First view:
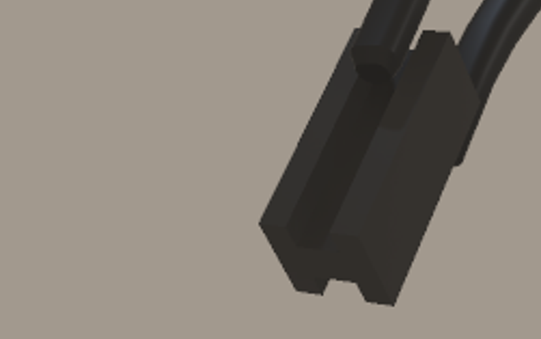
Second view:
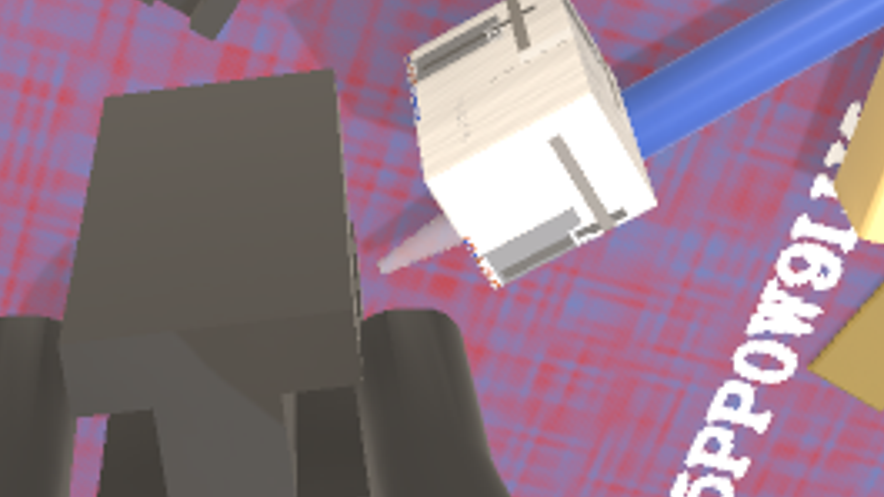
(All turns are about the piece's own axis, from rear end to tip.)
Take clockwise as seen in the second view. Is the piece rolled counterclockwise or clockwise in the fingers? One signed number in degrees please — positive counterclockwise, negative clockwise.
7
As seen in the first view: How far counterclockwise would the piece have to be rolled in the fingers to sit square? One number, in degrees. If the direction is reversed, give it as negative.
7
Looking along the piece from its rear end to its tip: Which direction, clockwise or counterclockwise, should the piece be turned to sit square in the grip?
clockwise
